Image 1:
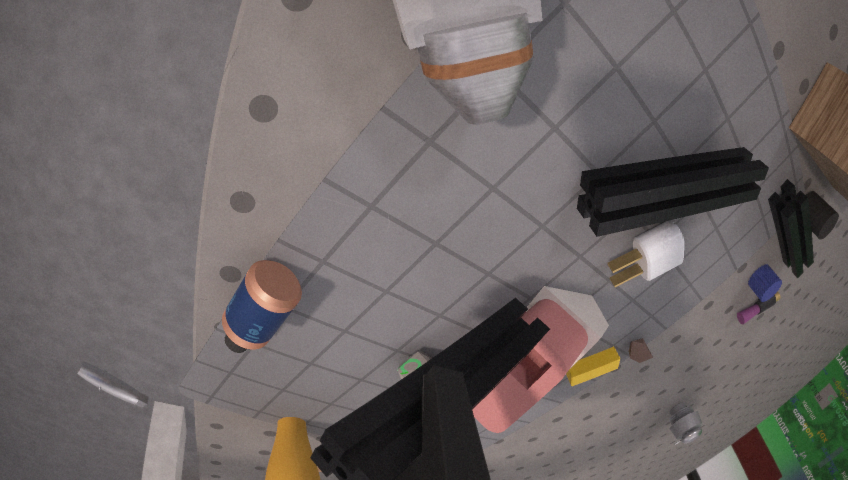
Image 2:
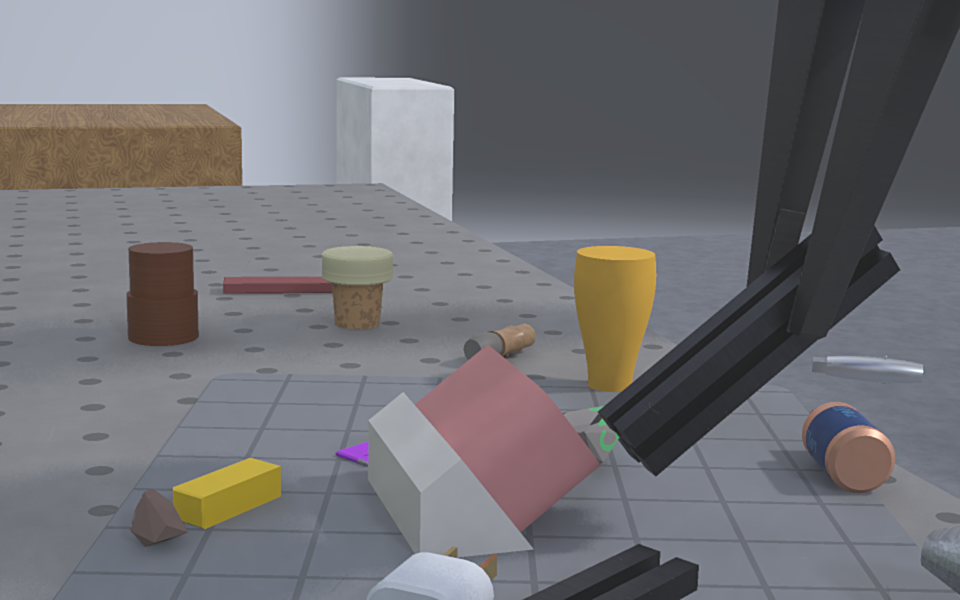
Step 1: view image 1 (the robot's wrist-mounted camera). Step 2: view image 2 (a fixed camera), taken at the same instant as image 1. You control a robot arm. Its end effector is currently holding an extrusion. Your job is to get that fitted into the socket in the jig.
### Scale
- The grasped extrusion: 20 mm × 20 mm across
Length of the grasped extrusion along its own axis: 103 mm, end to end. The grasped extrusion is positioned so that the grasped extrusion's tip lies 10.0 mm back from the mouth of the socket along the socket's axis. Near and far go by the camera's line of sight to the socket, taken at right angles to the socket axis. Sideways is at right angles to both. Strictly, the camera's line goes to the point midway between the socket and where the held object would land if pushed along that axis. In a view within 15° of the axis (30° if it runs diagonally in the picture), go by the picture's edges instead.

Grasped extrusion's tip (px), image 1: (520, 328)
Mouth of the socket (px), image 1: (523, 363)
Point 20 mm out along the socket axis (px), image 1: (503, 383)
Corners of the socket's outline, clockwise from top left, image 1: (519, 335), (552, 365), (527, 389), (497, 361)
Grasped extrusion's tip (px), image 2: (626, 443)
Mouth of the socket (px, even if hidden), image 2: (559, 418)
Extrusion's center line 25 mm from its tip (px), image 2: (686, 393)
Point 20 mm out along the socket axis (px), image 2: (605, 379)
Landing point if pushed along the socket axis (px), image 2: (602, 464)
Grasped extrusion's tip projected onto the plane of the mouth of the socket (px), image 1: (529, 319)
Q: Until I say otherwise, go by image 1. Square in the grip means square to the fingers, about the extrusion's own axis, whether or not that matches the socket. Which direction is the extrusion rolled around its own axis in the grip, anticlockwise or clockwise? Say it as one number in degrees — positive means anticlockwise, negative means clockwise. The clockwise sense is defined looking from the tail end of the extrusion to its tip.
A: 0
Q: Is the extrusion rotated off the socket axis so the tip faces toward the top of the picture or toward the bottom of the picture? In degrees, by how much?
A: 0°
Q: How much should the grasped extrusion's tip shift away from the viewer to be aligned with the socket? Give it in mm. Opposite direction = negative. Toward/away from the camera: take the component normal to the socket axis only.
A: +20
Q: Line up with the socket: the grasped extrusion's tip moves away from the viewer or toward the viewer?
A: Away
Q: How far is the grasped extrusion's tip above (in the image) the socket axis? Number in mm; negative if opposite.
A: +13
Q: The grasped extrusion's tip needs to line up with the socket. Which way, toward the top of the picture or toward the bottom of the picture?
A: Down
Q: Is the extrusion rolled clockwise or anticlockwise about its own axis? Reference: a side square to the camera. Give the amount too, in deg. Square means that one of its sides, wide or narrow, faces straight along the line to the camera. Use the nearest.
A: 7° anticlockwise
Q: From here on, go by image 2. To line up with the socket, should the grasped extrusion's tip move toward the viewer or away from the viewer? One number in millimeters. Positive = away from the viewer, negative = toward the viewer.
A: +13
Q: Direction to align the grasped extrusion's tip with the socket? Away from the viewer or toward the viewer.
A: Away
